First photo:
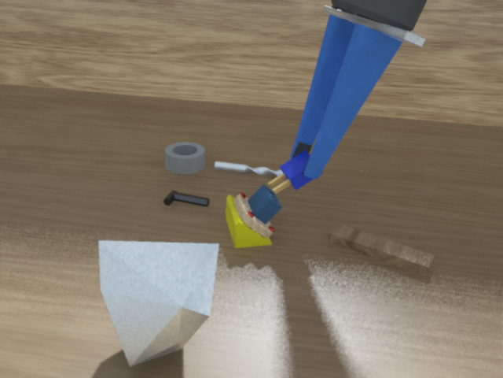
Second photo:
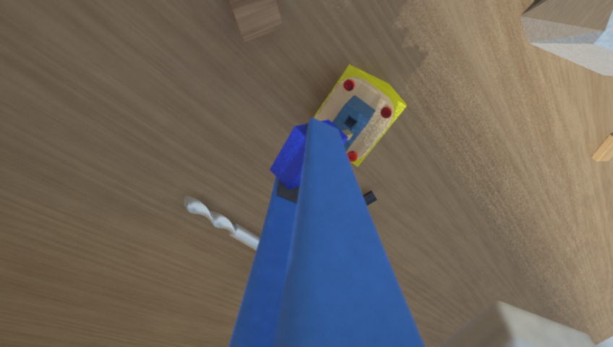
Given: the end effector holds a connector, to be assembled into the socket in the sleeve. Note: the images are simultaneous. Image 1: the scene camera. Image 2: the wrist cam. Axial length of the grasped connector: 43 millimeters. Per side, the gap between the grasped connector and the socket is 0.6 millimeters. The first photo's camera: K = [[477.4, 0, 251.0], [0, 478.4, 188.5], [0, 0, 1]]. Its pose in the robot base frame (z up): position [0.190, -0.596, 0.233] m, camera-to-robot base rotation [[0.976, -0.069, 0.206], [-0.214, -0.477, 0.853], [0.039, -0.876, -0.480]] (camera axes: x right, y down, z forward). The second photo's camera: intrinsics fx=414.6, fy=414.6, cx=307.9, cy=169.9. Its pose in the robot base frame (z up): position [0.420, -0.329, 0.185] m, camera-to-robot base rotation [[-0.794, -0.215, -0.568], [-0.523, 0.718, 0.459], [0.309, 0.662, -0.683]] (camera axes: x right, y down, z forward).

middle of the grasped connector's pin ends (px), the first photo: [271, 188]
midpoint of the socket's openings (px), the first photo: [272, 195]
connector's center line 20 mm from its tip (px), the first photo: [291, 175]
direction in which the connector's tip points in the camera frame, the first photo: [-0.84, 0.54, 0.00]
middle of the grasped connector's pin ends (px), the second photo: [342, 143]
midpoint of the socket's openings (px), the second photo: [342, 131]
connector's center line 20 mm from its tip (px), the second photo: [320, 149]
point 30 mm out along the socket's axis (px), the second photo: [328, 150]
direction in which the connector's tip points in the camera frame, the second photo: [0.57, -0.20, 0.80]
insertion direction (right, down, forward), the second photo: [0.29, -0.35, 0.89]
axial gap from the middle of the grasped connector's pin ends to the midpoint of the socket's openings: 3.5 mm
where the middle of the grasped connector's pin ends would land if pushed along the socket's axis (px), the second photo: [344, 141]
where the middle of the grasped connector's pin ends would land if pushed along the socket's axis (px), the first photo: [268, 191]
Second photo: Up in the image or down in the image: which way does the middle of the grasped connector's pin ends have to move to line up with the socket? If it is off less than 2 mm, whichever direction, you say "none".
up
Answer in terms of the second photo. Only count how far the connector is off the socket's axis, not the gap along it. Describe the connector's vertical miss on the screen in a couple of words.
Too far down
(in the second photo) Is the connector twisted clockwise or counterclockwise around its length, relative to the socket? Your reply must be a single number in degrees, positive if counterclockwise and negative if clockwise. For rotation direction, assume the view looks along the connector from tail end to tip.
2
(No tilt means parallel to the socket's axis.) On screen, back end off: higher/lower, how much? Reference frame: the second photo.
Higher, 6°
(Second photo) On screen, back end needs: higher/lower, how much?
Lower, 6°
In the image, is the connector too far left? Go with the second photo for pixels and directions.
No
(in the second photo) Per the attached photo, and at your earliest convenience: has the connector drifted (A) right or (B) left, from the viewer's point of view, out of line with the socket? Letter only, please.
A
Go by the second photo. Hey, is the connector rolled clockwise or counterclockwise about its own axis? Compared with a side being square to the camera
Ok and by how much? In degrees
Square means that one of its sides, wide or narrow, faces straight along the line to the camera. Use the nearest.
35° counterclockwise
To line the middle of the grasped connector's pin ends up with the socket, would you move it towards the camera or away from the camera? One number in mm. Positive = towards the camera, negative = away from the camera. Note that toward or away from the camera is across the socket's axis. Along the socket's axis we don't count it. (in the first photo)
1.5
